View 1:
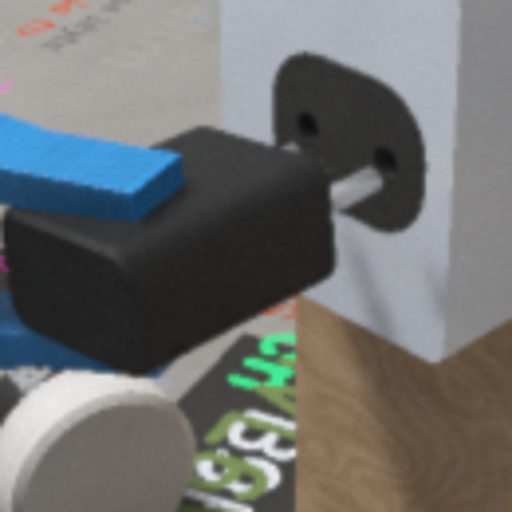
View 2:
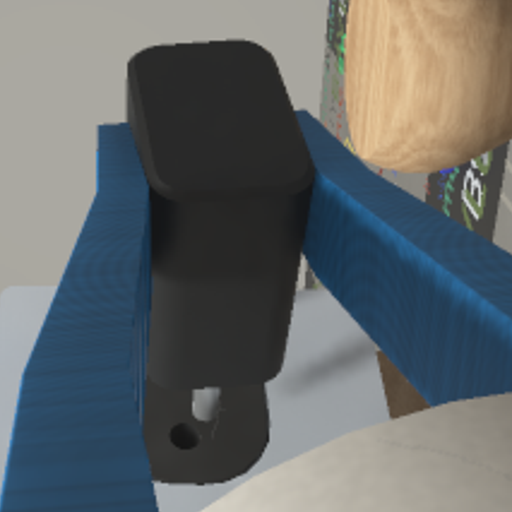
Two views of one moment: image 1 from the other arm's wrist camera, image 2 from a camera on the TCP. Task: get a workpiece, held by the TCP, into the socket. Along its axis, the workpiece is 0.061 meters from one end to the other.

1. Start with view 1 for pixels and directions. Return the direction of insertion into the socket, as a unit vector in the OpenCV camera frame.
[0.72, -0.39, 0.57]
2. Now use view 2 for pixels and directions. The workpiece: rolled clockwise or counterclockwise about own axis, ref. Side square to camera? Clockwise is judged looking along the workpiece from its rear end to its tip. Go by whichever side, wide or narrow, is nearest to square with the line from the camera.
counterclockwise
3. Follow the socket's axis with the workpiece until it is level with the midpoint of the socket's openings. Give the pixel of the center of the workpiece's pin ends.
(194, 383)
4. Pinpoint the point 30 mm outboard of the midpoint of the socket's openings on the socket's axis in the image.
(189, 282)
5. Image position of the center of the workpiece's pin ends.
(195, 367)
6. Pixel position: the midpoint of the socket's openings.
(183, 391)
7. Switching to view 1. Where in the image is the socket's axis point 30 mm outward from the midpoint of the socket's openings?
(222, 200)
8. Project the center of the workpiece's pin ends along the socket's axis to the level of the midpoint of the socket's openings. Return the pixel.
(353, 157)
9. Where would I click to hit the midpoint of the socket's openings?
(345, 143)
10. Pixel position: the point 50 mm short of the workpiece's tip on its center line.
(117, 270)
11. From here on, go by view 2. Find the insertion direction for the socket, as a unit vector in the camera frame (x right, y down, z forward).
[0.04, 0.75, 0.66]
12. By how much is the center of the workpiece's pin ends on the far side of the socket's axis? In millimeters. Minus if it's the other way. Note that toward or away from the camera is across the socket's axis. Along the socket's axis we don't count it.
2.0
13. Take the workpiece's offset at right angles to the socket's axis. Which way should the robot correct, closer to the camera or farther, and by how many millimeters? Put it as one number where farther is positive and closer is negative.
-2.0 mm
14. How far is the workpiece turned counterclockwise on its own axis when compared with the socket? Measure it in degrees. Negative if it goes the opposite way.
7
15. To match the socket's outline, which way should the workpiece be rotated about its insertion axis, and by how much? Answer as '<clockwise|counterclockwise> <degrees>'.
clockwise 7
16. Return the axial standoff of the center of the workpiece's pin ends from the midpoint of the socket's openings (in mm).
4.7 mm
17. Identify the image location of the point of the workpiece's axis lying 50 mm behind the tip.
(211, 163)
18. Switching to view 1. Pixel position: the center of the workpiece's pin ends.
(334, 166)
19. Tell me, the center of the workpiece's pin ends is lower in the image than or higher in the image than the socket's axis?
lower
